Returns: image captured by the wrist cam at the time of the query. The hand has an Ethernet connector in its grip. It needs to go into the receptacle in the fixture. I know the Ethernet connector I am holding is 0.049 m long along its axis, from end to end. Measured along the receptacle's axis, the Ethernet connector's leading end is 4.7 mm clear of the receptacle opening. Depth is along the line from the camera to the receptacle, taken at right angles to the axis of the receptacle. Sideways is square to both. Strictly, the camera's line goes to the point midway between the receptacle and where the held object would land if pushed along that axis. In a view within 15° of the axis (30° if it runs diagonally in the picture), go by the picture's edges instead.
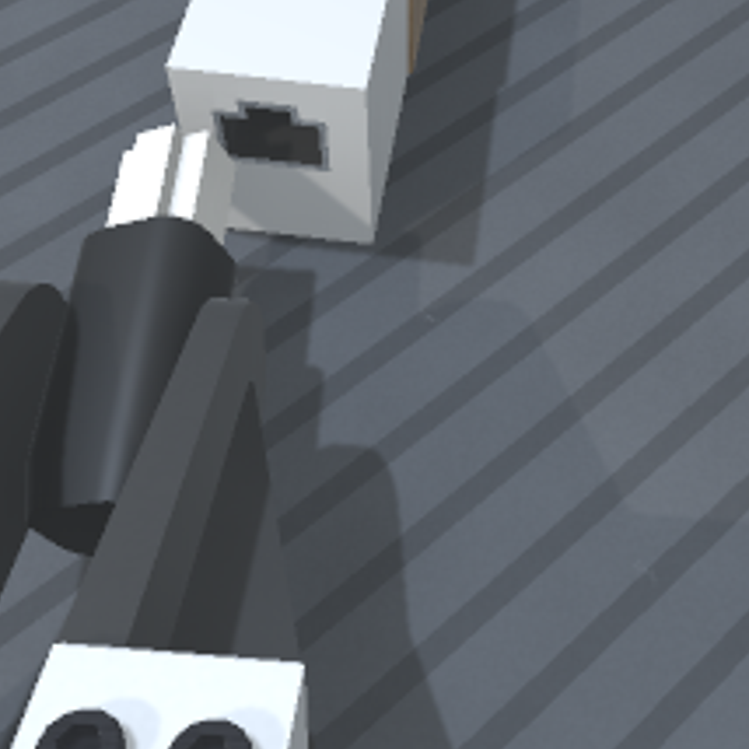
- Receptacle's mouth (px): (272, 141)
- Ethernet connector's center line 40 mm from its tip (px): (121, 450)
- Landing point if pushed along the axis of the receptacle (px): (190, 128)
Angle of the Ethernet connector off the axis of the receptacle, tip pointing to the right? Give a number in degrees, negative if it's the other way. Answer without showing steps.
-6
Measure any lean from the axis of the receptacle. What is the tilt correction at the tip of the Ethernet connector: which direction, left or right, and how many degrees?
Right, 6°
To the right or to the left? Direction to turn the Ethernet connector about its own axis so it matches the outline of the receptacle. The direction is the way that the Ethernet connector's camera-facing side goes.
Right
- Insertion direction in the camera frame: [0.10, -0.81, 0.58]
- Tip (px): (181, 156)
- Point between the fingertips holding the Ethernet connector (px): (149, 334)
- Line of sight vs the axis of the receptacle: 50 degrees
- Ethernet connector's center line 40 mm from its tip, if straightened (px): (82, 446)
